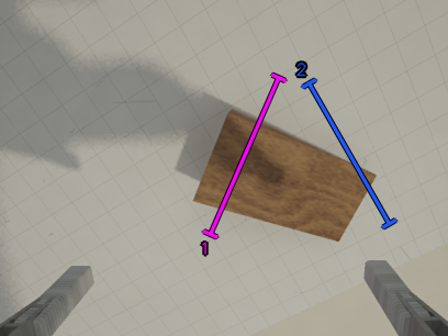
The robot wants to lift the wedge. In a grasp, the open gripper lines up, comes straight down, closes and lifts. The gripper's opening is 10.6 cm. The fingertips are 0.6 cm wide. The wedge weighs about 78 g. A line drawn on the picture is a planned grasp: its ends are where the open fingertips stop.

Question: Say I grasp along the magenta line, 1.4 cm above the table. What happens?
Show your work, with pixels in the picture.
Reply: Open fingertips: [210, 234] and [278, 77]
Way in: clear.
The fingers overlap it by 2.5 cm from their tips.
Width at the pads: 5.1 cm
Once gripped, the pads press on it head-on.
Weight: about 78 g
Center of mass: [268, 174], 1.8 cm horizontally from the middle of where it's gripped
The pads can hold that.
Answer: It's held firmly, and lifts cleanly.
